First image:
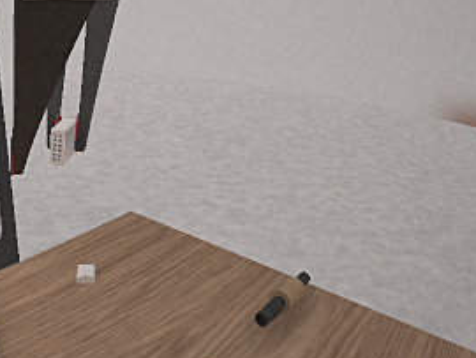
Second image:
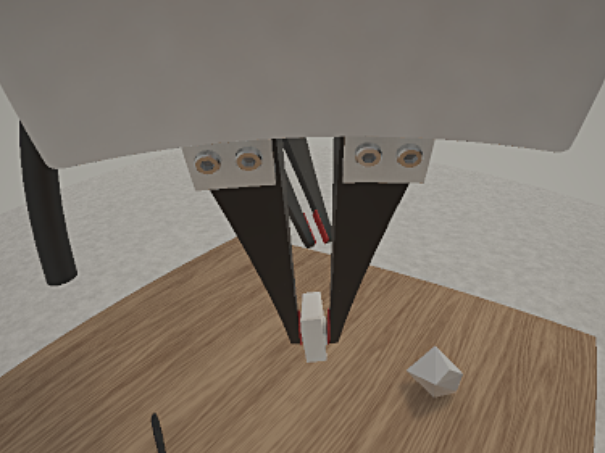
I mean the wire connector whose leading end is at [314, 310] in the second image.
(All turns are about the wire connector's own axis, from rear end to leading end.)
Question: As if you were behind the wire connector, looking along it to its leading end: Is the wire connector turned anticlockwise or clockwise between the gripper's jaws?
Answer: Anticlockwise

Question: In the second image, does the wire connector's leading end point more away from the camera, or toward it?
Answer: Away
